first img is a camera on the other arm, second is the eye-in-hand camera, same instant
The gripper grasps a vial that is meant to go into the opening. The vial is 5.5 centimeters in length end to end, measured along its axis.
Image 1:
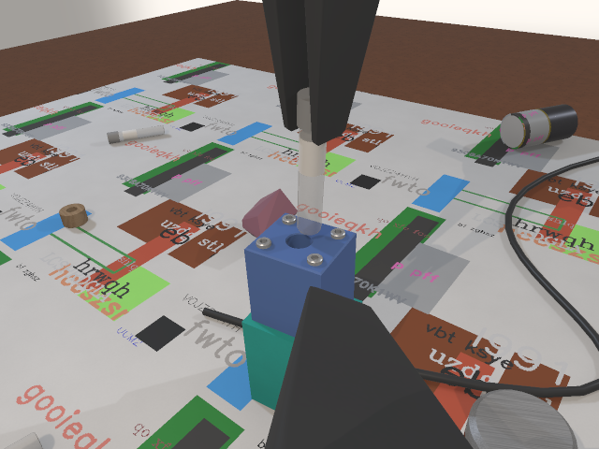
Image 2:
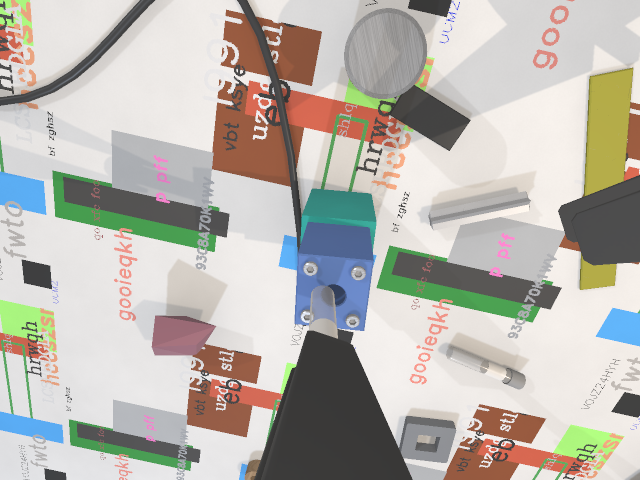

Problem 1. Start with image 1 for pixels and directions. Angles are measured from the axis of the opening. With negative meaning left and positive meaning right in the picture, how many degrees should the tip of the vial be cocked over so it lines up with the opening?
3°
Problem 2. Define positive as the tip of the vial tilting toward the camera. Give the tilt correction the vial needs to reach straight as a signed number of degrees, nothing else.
6
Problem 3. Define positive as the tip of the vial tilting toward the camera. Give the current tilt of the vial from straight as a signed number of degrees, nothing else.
-6
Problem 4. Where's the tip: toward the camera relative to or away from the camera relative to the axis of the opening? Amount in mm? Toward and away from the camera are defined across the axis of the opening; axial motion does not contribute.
away, 2.8 mm
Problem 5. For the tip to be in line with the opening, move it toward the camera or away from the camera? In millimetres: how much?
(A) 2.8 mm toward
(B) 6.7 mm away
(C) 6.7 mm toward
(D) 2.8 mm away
A
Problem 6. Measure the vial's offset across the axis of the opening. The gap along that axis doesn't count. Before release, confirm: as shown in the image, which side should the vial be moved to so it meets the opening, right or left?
Left
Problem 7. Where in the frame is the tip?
(309, 228)
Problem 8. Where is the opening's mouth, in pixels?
(299, 240)
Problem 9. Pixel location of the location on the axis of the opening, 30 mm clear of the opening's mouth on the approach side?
(296, 171)
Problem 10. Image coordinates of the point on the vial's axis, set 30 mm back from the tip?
(311, 162)
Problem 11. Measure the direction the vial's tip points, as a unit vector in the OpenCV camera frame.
[-0.02, 0.77, 0.64]
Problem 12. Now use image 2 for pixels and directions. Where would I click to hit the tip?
(322, 295)
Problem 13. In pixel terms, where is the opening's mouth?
(333, 295)
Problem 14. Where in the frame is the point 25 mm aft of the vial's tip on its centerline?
(322, 327)
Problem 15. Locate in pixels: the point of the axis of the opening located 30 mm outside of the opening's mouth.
(329, 341)
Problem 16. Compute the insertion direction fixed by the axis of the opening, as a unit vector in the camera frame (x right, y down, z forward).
[0.07, -0.37, 0.92]
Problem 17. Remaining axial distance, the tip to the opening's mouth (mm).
3.7 mm
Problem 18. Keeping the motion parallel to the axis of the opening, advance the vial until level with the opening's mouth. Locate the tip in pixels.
(323, 290)
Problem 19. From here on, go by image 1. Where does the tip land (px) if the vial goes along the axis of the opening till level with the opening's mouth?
(309, 236)
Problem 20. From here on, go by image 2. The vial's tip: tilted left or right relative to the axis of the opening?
left
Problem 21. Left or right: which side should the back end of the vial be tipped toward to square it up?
Left
